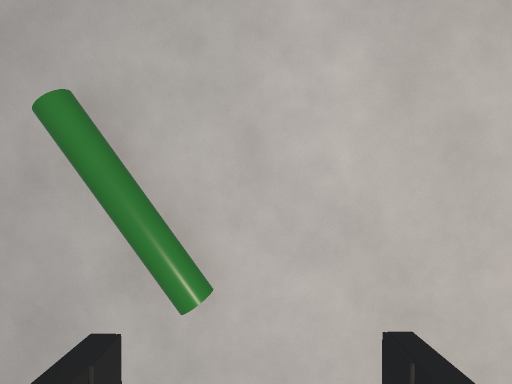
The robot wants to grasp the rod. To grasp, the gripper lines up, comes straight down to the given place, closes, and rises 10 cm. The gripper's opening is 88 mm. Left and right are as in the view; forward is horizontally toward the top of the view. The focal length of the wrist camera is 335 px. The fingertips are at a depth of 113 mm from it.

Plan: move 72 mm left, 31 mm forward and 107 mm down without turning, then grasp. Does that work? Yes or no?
Yes
